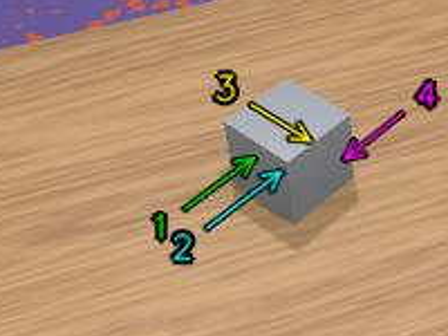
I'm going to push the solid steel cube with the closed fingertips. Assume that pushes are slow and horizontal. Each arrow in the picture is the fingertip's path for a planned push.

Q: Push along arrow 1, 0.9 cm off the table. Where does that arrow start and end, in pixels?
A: From (184, 209) to (253, 158)

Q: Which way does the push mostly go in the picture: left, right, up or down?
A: right

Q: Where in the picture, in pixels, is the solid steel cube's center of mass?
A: (290, 150)

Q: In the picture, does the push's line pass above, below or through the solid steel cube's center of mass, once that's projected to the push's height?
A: Above it

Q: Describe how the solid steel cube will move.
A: It slides, and turns clockwise by about 15° (seen from above).
